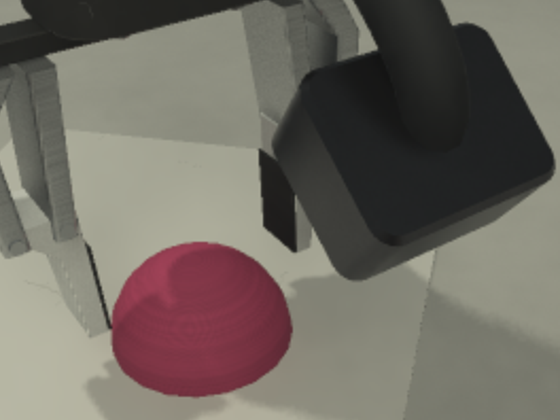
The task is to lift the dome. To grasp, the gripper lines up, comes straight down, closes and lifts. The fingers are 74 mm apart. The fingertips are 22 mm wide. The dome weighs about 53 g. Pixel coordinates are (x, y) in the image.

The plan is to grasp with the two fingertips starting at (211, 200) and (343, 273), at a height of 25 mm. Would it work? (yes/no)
no
